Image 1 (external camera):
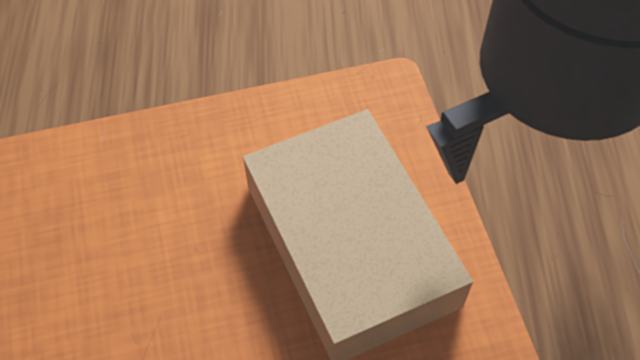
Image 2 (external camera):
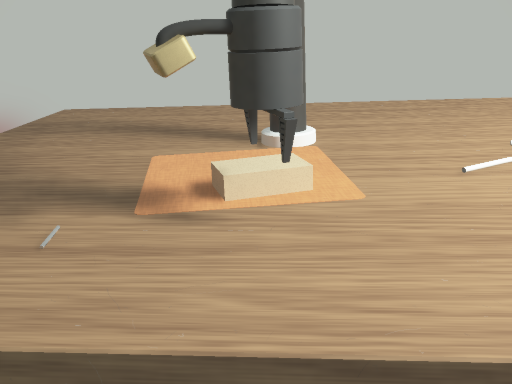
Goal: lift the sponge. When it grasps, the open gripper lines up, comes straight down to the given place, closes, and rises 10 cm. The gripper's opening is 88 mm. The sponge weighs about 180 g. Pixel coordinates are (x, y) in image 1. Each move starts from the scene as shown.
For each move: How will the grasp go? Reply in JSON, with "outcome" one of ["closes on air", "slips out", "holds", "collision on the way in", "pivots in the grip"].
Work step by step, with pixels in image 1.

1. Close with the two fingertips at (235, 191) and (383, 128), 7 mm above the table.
Way in: clear.
The fingers overlap it by 23 mm from their tips.
Width at the pads: 69 mm
Once gripped, the pads press on it head-on.
Weight: about 180 g
Center of mass: (351, 230), 53 mm horizontally from the middle of where it's gripped
The pads can hold that.
Answer: {"outcome": "holds"}

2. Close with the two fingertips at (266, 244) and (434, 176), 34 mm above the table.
Way in: clear.
Between the pads: nothing. They close 4 mm short of it.
Answer: {"outcome": "closes on air"}

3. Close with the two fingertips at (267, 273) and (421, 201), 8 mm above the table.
Way in: clear.
The fingers overlap it by 22 mm from their tips.
Width at the pads: 69 mm
Once gripped, the pads press on it head-on.
Weight: about 180 g
Center of mass: (351, 230), 2 mm horizontally from the middle of where it's gripped
The pads can hold that.
Answer: {"outcome": "holds"}

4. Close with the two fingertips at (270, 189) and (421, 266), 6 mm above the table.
Way in: a finger hits the sponge at (270, 160).
Answer: {"outcome": "collision on the way in"}

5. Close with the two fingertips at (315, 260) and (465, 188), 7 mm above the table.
Way in: a finger hits the sponge at (312, 233).
Answer: {"outcome": "collision on the way in"}

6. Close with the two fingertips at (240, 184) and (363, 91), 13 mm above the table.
Way in: clear.
The fingers overlap it by 17 mm from their tips.
They meet a corner or a slope.
That's too steep for friction to hold.
Answer: {"outcome": "slips out"}
